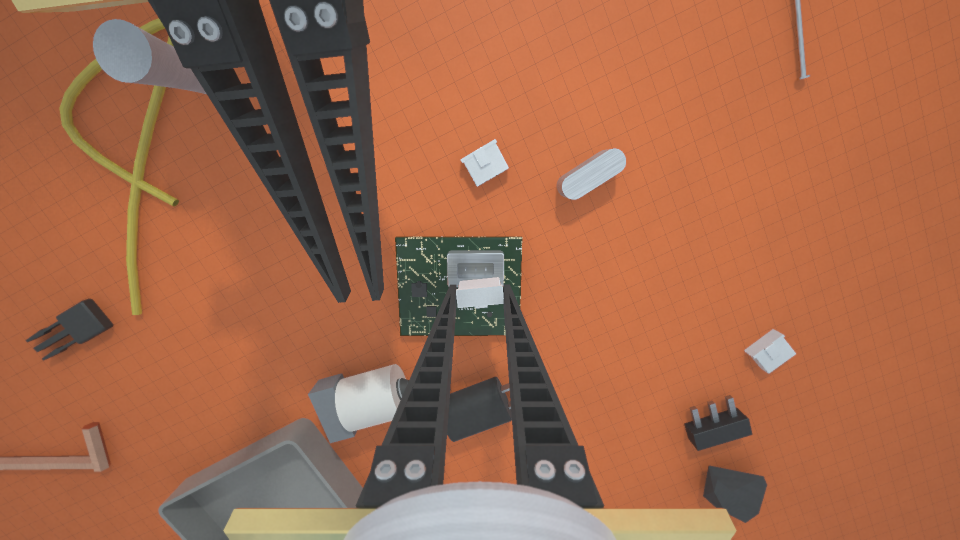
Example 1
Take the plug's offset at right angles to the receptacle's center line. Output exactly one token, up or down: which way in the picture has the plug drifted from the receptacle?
down

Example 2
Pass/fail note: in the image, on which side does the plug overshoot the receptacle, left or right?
Right

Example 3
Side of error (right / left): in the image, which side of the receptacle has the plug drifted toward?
Right

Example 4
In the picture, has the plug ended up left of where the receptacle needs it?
No

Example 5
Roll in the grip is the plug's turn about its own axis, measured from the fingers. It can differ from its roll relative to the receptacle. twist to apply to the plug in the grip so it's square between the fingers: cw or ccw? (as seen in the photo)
cw

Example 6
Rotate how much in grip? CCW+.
-5.9°

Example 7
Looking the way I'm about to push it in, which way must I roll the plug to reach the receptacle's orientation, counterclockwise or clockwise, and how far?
Clockwise, 5.9°.

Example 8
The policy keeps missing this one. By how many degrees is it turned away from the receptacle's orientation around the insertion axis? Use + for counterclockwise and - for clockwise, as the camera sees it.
5.9°

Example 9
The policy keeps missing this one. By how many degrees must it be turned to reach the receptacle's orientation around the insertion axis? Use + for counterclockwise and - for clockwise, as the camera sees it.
-5.9°
